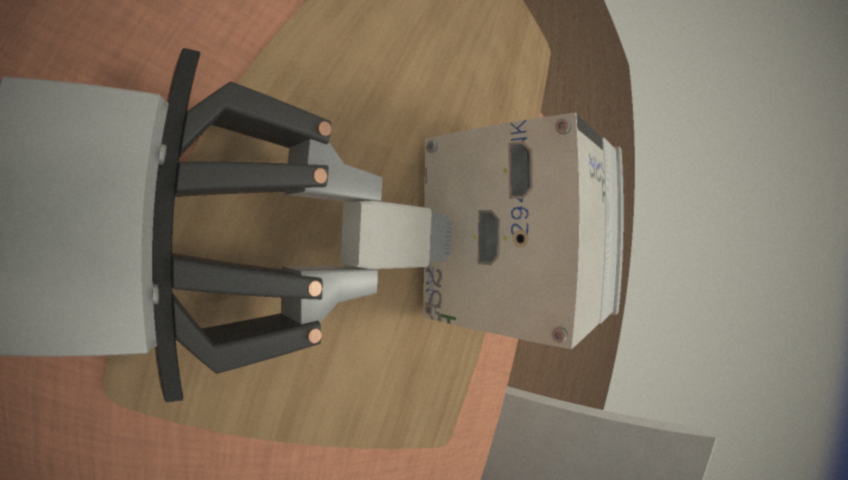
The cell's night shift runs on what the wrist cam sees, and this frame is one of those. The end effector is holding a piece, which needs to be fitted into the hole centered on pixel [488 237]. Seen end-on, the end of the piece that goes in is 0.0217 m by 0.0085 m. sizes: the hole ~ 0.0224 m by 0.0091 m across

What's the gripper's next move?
Swing the piece's tail end 3.0° down in the image, pivoting on its tip. Move the piece 18.1 mm closer to the camera. Then slide it straight in.
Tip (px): (444, 238)
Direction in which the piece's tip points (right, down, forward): [0.67, 0.04, 0.74]
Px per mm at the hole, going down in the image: 2.3
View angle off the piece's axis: 39.5°
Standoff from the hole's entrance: 9.2 mm
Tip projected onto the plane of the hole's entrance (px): (456, 237)
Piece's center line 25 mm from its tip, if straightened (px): (404, 239)
